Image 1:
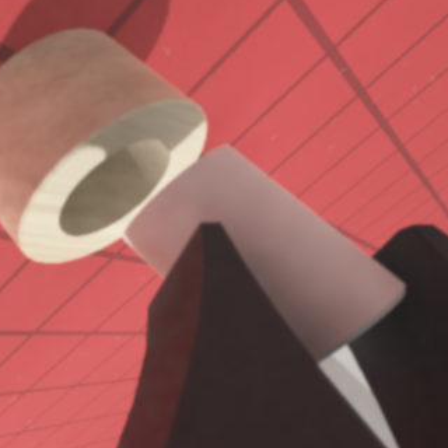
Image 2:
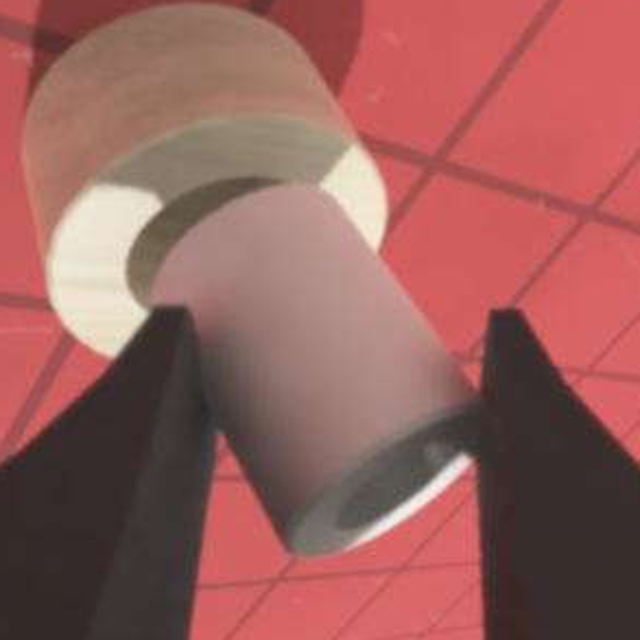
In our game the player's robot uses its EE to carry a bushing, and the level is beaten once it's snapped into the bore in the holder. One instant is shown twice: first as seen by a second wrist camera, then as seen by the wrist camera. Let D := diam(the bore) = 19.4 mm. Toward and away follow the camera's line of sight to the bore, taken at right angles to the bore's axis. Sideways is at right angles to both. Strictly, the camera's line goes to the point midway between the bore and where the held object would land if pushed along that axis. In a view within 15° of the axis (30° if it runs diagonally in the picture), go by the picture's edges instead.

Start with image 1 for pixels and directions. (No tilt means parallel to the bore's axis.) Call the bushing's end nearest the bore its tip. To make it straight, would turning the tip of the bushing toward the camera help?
No
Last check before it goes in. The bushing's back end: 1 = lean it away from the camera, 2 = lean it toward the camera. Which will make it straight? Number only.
2
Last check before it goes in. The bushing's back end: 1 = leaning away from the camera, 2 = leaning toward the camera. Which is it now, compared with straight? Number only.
1
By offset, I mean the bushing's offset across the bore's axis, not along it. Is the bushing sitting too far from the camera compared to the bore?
No
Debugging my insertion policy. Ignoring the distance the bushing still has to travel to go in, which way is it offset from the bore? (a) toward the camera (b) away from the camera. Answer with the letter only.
a
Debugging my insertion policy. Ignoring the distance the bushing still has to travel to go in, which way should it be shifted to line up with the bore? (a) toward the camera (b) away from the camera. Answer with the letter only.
b
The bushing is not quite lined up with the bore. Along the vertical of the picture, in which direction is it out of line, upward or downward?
Upward
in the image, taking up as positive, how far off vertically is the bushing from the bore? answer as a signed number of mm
+5.3 mm
